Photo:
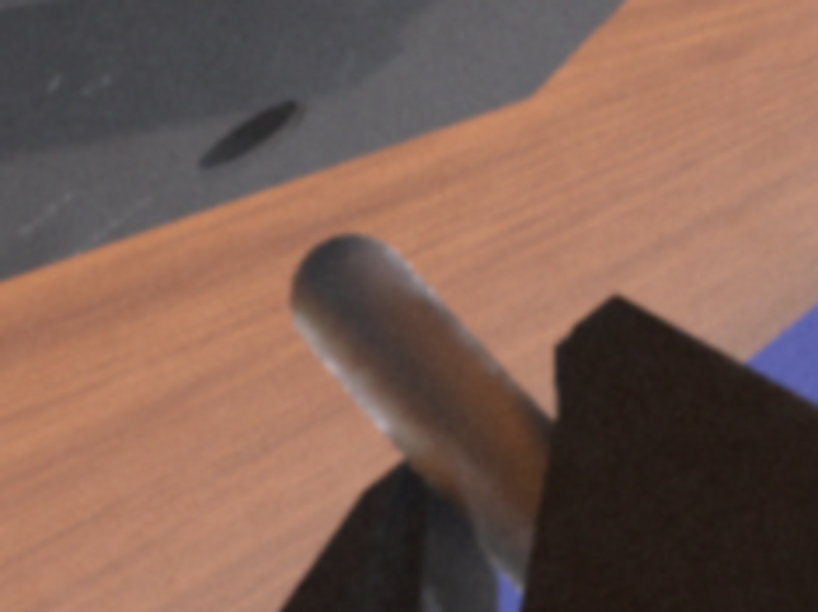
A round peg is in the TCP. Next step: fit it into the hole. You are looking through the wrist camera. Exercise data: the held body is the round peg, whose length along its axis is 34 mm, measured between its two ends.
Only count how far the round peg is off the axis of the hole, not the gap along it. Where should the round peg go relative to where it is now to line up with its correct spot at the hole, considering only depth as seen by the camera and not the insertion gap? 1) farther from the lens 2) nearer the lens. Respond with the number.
1

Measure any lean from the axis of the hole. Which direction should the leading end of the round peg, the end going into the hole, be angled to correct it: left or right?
right

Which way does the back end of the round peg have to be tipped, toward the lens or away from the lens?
Away from the lens

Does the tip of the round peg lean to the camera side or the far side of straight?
It leans to the far side, by 17°.
